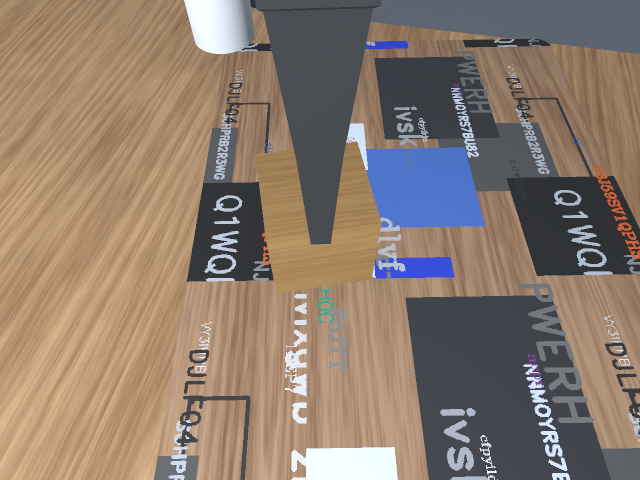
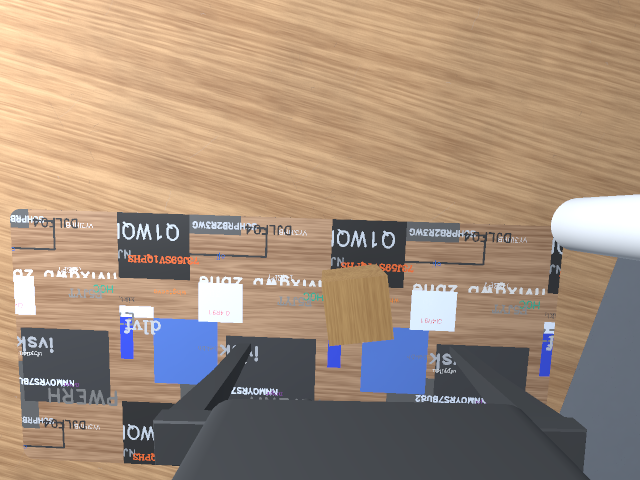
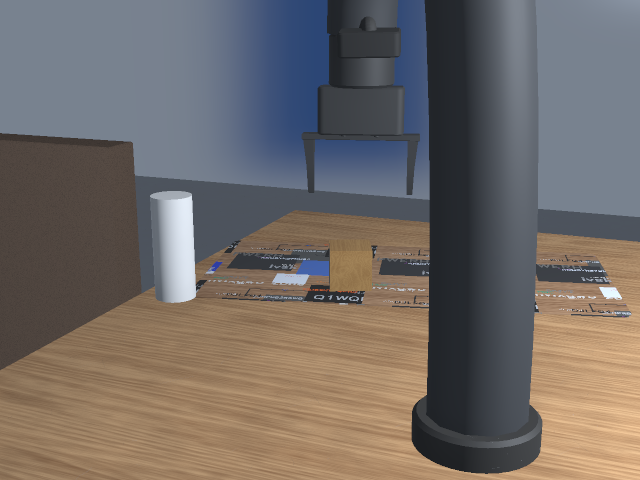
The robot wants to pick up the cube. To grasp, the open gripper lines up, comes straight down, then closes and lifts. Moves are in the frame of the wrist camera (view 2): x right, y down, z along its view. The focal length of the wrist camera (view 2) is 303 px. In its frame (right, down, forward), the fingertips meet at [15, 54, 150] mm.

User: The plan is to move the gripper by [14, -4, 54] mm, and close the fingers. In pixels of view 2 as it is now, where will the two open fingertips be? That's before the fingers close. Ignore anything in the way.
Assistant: [289, 313] and [435, 314]

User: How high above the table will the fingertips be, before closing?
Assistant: 48 mm

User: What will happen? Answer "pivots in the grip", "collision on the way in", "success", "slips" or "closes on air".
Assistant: closes on air

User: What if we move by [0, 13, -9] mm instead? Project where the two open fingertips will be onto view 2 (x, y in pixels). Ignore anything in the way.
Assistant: [246, 382] and [457, 385]

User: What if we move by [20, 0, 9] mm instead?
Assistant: [293, 340] and [481, 343]

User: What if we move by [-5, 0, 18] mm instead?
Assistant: [250, 335] and [426, 338]

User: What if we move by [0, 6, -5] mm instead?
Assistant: [248, 363] and [453, 367]

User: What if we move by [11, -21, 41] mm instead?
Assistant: [283, 291] and [439, 293]

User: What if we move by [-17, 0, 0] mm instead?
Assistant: [215, 347] and [413, 350]

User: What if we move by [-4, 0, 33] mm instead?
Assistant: [257, 327] and [420, 330]
